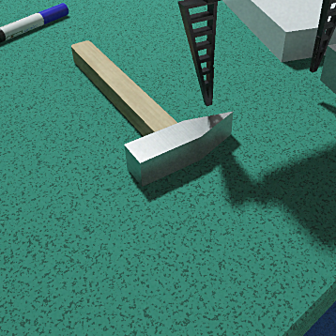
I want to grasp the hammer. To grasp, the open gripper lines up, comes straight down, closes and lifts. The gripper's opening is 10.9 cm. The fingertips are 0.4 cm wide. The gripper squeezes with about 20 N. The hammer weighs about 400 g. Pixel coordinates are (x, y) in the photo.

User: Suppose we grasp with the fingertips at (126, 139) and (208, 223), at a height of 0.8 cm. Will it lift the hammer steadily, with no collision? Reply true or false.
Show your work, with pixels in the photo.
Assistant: Way in: clear.
The fingers overlap it by 1.7 cm from their tips.
Width at the pads: 2.6 cm
Once gripped, the pads press on it about 15° from head-on.
Weight: about 400 g
Center of mass: (168, 139), 2.8 cm horizontally from the middle of where it's gripped
The pads can hold that.
Answer: true
